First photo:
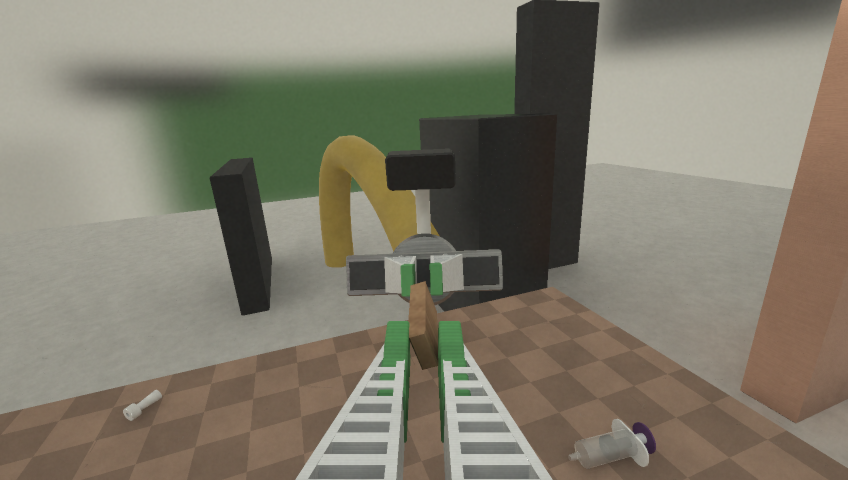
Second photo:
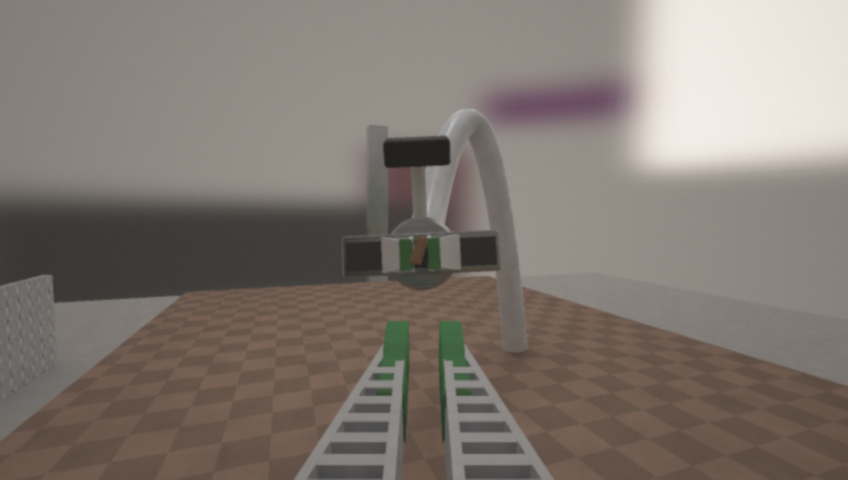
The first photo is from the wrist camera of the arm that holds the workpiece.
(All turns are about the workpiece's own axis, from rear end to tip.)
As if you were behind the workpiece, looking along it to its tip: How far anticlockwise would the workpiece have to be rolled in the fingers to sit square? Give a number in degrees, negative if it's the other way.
-19
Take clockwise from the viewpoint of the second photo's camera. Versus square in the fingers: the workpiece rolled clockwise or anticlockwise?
clockwise
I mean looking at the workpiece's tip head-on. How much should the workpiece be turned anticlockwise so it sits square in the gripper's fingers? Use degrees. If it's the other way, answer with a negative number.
19
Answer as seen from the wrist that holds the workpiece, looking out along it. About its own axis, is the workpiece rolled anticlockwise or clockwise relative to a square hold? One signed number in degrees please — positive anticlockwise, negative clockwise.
19
